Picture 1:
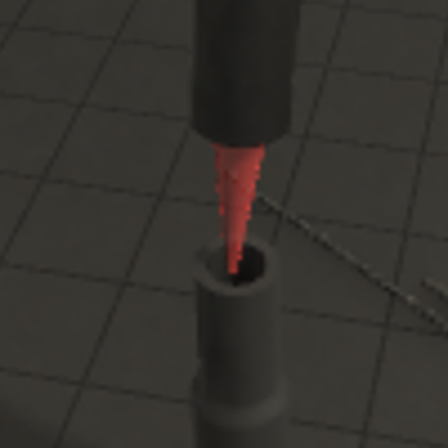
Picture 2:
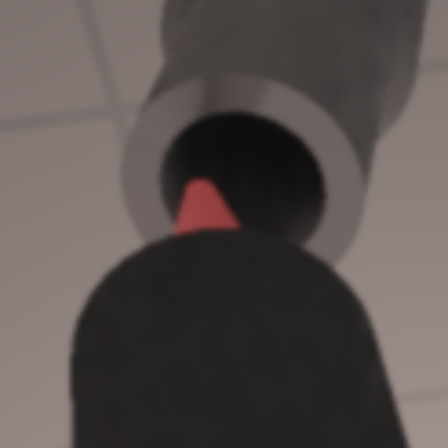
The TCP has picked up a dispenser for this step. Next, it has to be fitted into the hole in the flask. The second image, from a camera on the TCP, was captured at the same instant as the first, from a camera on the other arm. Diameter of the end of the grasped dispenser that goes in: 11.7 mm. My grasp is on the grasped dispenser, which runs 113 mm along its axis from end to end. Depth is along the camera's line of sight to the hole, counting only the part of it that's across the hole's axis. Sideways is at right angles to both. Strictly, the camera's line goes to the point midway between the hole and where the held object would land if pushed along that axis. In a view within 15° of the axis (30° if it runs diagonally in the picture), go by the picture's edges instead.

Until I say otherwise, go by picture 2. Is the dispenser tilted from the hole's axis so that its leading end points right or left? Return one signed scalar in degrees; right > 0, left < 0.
-8.7

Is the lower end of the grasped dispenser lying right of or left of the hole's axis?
left
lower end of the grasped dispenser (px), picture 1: [231, 269]
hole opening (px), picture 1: [236, 264]
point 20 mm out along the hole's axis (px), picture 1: [235, 198]
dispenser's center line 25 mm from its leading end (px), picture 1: [236, 174]
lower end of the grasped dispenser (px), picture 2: [201, 193]
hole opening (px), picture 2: [243, 188]
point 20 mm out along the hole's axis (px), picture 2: [216, 270]
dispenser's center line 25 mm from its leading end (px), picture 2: [217, 300]
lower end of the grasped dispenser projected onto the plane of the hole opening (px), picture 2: [203, 188]
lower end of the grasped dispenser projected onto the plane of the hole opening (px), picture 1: [231, 273]

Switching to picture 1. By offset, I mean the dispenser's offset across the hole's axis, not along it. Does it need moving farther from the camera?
Yes.
